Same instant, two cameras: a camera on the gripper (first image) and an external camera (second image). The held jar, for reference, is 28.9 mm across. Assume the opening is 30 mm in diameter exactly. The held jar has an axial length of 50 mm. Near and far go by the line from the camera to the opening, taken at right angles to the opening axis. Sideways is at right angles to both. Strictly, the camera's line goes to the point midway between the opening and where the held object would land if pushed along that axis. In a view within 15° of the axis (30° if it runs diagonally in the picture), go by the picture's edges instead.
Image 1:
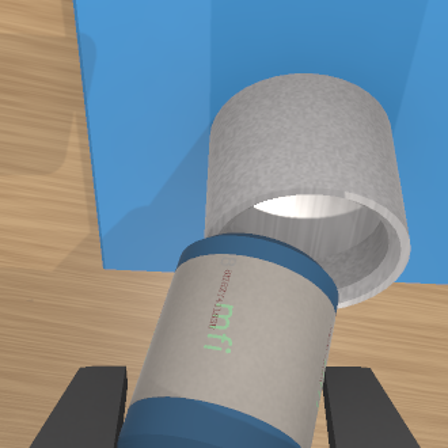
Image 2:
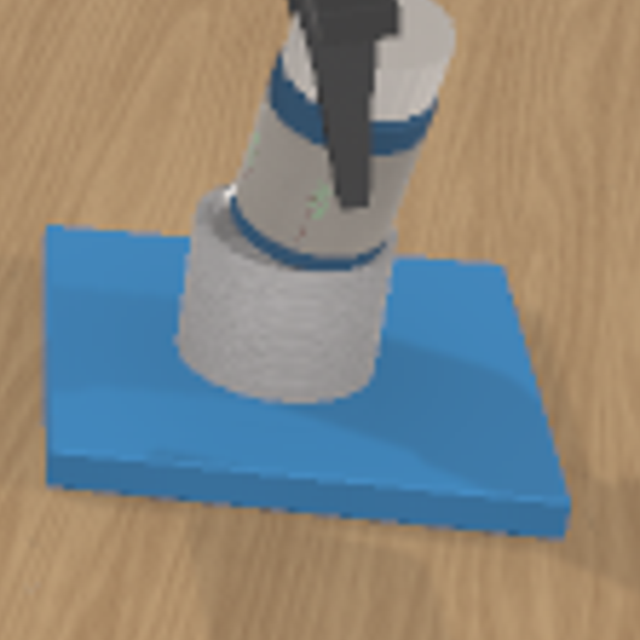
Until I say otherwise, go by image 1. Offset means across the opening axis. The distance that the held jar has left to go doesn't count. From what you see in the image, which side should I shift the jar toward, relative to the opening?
The right
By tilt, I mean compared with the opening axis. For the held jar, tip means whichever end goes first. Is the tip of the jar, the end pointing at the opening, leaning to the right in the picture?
Yes
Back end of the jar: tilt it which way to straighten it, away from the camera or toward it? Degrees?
Toward the camera, 4°
